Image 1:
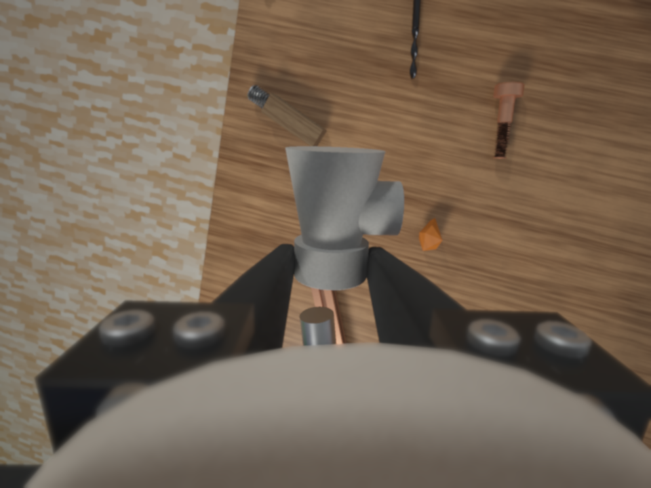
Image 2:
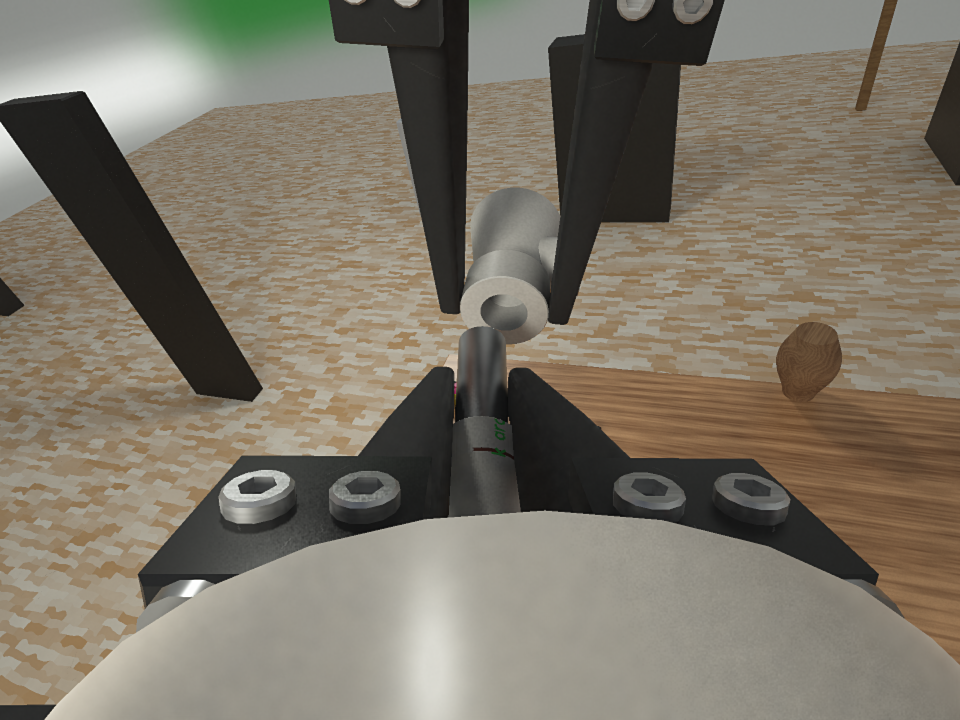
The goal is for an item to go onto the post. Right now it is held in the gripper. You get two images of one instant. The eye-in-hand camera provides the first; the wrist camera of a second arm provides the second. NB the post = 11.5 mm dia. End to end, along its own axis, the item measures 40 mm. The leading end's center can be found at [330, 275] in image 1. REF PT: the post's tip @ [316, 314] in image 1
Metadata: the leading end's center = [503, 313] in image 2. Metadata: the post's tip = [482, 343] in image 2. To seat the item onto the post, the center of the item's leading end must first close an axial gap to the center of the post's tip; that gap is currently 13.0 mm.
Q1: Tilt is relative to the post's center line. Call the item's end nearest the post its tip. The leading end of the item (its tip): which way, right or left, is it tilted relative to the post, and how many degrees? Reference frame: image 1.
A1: Left, 7°

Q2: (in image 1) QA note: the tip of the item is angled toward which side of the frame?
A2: Left

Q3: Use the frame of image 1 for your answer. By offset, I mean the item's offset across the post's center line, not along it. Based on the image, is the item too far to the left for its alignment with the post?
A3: No

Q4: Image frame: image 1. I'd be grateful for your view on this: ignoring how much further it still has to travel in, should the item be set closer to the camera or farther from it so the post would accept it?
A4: closer

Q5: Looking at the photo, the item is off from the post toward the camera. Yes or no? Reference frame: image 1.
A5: No

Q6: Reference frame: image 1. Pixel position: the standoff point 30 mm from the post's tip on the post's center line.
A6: [307, 227]

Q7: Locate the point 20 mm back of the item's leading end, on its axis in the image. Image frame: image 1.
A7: [332, 215]

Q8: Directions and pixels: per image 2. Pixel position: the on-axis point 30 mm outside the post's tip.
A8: [482, 269]

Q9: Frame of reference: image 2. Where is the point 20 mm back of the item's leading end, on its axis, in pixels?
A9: [510, 267]

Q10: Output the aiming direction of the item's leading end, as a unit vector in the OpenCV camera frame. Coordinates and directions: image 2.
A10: [-0.12, 0.72, -0.69]

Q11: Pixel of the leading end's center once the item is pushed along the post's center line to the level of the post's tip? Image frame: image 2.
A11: [505, 348]

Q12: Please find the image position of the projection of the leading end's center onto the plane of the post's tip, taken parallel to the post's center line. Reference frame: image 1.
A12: [333, 311]
